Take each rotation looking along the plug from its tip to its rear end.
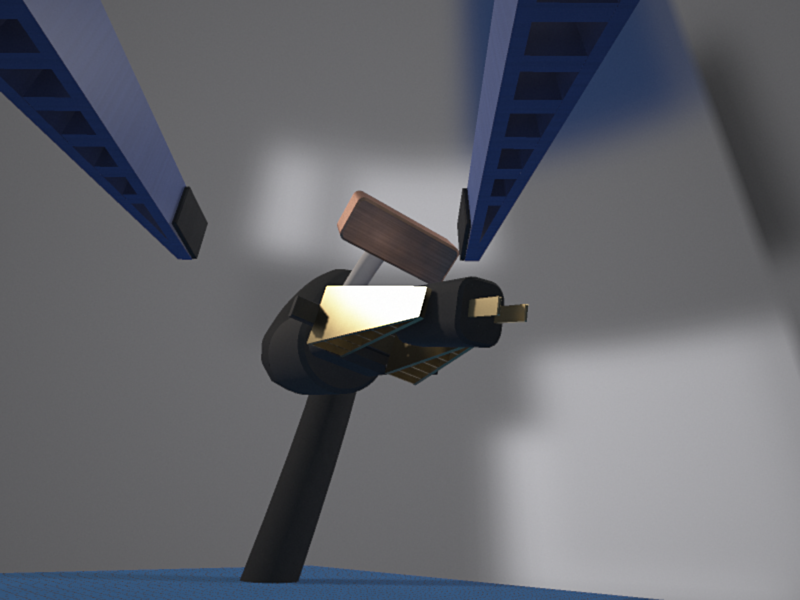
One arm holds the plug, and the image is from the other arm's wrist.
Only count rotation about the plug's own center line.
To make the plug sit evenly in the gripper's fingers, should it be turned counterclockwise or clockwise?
Clockwise
